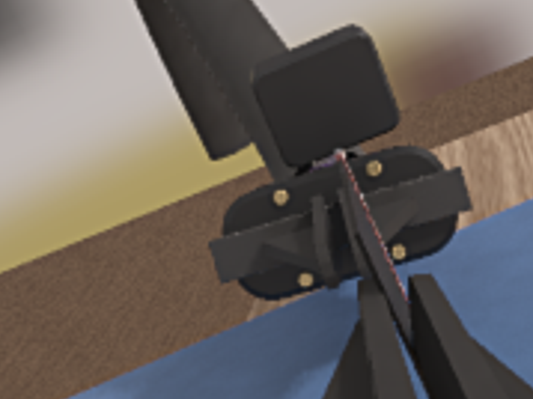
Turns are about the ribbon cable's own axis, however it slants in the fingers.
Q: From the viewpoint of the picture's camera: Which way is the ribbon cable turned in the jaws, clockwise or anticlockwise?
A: anticlockwise
